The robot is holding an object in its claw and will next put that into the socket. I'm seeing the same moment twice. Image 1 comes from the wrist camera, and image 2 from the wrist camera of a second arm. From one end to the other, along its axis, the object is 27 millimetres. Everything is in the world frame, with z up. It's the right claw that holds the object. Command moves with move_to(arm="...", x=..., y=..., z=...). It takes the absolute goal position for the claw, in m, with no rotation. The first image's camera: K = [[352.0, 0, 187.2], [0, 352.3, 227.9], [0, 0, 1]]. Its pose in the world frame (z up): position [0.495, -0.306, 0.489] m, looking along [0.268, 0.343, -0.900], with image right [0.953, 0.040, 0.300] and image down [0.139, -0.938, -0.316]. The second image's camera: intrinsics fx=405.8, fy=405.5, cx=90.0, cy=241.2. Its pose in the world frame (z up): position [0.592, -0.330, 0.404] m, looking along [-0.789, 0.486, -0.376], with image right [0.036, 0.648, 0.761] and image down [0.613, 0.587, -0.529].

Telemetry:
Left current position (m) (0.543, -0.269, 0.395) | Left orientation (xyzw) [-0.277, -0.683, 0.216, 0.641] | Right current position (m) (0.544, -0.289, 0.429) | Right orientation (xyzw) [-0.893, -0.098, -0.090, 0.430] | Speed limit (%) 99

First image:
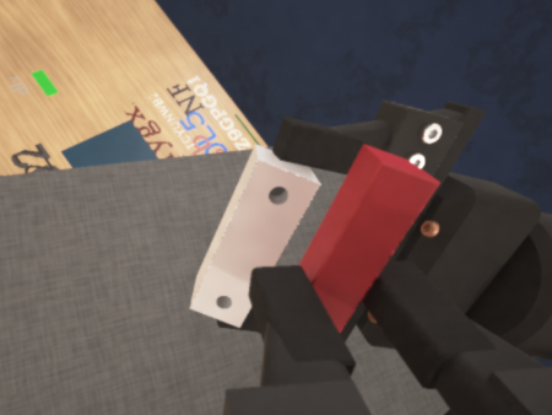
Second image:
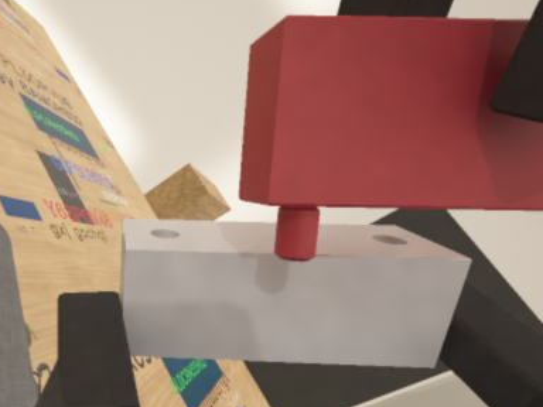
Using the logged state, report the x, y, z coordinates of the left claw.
(0.543, -0.269, 0.395)
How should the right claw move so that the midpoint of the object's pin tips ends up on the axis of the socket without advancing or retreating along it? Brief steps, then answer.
Now at (0.544, -0.289, 0.429)
Move by (-0.016, -0.004, -0.013)
x: 0.544 - 0.016 = 0.528
y: -0.289 - 0.004 = -0.293
z: 0.429 - 0.013 = 0.416
=> move_to(arm="right", x=0.528, y=-0.293, z=0.416)
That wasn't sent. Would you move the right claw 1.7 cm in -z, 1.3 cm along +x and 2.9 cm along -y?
move_to(arm="right", x=0.557, y=-0.318, z=0.412)
